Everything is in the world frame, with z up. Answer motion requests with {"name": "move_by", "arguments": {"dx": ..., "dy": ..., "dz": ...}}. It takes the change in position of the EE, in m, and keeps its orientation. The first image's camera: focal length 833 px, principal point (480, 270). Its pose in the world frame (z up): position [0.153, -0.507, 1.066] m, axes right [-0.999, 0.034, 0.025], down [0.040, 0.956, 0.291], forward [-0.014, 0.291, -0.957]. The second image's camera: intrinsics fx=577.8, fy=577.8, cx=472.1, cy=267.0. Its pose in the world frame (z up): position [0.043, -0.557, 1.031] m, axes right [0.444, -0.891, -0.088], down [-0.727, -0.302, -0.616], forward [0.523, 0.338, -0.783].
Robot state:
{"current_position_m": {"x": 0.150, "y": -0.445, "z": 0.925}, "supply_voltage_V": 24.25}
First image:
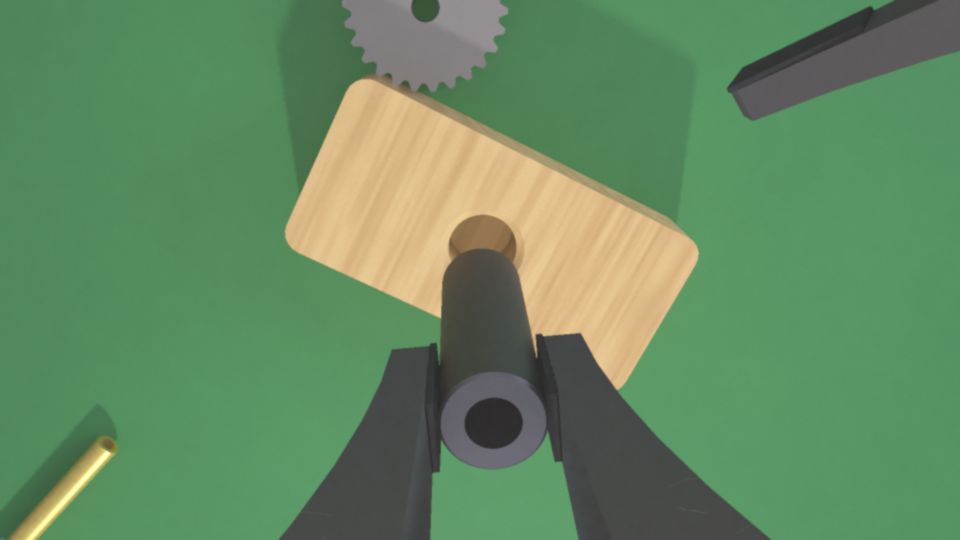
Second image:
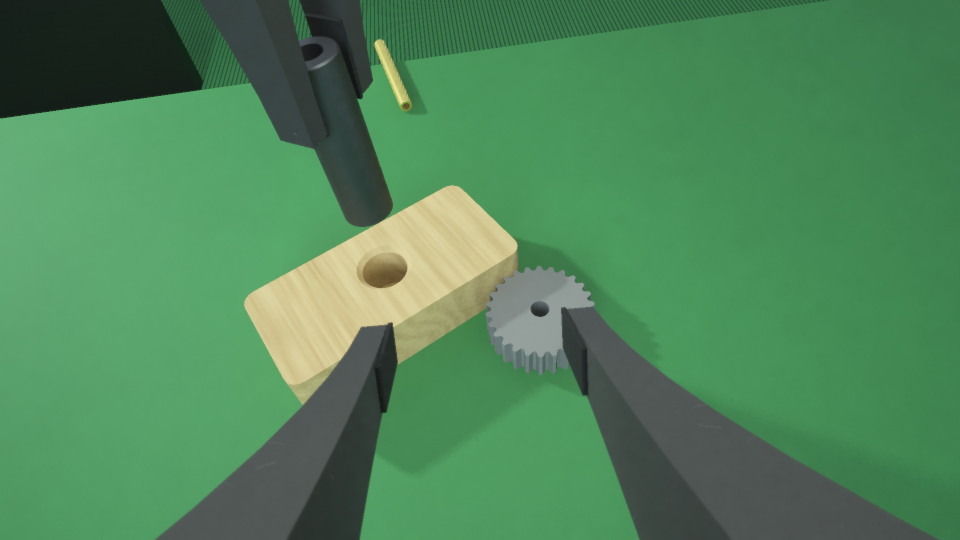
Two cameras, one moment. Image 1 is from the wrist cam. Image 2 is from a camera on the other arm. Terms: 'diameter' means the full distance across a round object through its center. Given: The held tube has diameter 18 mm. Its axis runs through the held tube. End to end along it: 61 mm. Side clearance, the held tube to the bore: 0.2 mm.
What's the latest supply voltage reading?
24.25 V

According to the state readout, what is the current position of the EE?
{"x": 0.150, "y": -0.445, "z": 0.925}

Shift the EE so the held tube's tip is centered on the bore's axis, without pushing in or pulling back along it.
{"name": "move_by", "arguments": {"dx": -0.001, "dy": 0.001, "dz": 0.000}}
